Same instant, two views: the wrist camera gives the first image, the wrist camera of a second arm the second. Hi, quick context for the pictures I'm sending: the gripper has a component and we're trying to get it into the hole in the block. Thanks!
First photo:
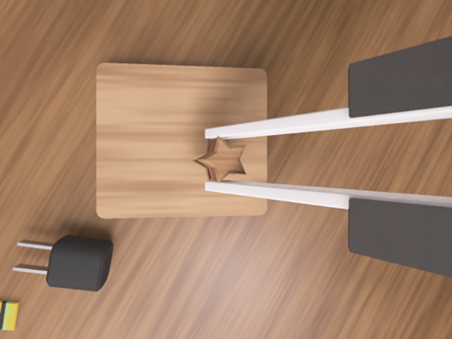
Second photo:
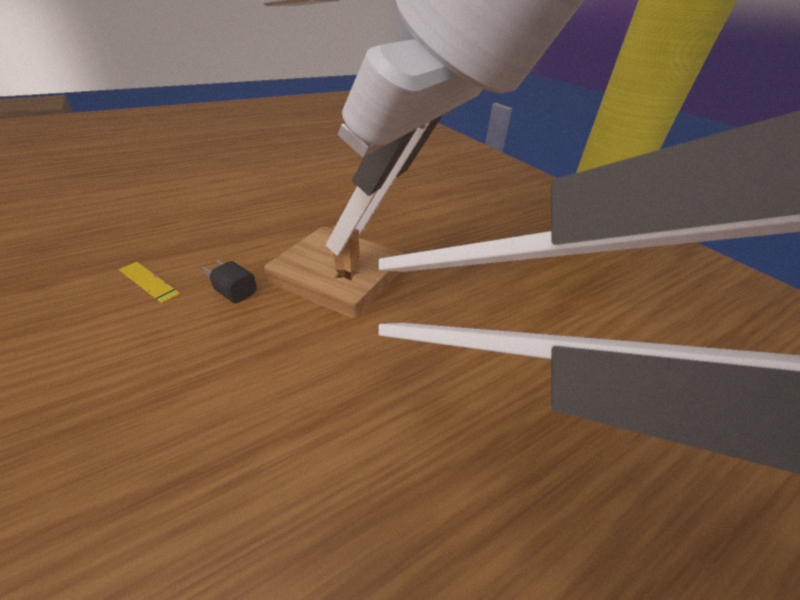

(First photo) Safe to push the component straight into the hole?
Yes. It's lined up and straight, so guide it straight in.
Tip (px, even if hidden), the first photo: (217, 159)
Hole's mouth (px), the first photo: (216, 160)
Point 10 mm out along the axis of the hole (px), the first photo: (218, 160)
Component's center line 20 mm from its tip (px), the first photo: (221, 159)
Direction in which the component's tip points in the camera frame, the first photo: [-0.12, 0.00, 0.99]
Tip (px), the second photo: (346, 266)
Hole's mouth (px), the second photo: (346, 272)
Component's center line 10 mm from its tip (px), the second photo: (345, 256)
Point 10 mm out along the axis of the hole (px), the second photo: (346, 262)
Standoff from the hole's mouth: 5.9 mm
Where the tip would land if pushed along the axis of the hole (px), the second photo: (346, 272)
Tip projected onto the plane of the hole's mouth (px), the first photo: (216, 159)
